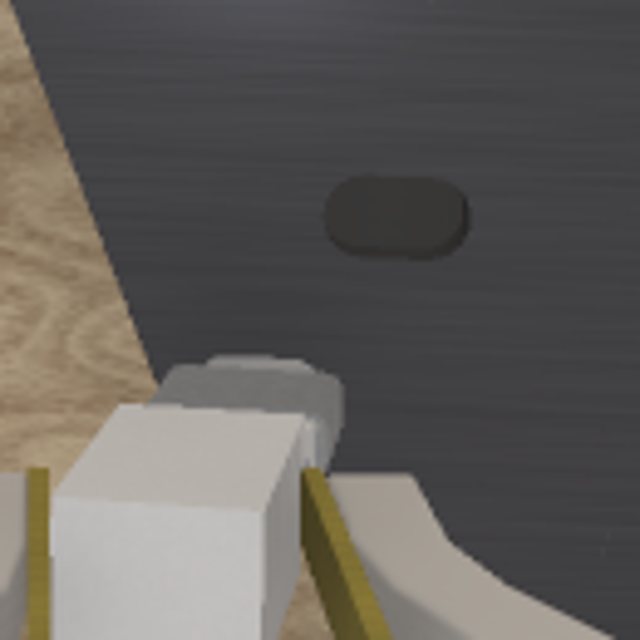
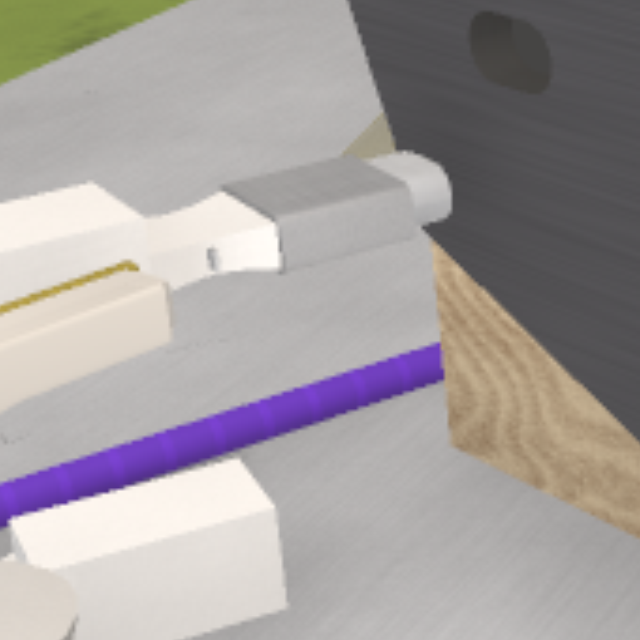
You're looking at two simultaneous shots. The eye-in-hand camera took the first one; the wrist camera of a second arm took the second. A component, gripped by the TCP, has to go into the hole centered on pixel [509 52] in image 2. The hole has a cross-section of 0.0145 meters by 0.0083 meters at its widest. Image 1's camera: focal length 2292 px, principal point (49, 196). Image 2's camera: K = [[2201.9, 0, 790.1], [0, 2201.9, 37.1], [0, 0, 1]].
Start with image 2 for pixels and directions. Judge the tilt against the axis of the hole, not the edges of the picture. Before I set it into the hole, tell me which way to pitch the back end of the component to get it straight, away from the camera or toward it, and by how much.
Toward the camera by 8.1°
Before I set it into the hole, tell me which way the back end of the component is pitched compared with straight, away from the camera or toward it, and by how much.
Away from the camera by 8.1°
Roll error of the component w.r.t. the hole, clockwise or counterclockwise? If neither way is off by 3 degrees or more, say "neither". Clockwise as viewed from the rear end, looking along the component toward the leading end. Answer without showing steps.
neither
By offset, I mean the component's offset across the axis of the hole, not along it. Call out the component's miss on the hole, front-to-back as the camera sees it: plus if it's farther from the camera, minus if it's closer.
+18.0 mm
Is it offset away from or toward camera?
Away
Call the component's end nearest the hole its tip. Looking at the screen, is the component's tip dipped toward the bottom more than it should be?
Yes
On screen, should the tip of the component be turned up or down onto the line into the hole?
up
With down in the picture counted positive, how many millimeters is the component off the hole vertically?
11.2 mm
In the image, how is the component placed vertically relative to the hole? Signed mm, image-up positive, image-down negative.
-11.2 mm
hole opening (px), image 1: (396, 218)
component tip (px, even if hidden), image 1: (260, 388)
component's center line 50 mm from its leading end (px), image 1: (182, 540)
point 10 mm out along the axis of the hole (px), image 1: (406, 237)
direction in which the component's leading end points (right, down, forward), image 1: [0.21, -0.16, 0.96]
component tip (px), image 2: (427, 183)
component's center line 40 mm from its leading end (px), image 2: (77, 272)
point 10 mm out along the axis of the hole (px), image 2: (434, 74)
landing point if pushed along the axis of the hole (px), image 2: (453, 175)
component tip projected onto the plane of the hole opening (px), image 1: (259, 378)
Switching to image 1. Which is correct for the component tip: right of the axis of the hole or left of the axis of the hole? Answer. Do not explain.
left
